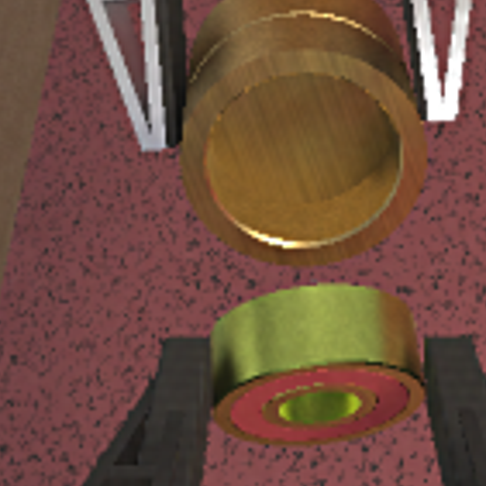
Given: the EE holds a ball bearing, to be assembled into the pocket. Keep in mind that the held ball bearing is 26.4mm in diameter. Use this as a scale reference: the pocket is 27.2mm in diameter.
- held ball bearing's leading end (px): (312, 331)
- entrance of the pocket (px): (304, 161)
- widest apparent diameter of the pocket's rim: 194 px
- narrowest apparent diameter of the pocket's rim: 169 px
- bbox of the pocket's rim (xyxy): [207, 74, 400, 244]
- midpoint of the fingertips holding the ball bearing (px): (317, 370)
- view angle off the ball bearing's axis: 68 degrees
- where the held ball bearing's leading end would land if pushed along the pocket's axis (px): (306, 248)
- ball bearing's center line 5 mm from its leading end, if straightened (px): (314, 363)

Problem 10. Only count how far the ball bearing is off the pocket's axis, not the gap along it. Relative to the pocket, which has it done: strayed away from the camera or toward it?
away

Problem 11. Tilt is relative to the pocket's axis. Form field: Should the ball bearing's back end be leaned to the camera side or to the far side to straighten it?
The back end should be leaned 25° to the camera side.

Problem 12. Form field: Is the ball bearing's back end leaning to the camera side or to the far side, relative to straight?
The back end leans 25° to the far side.
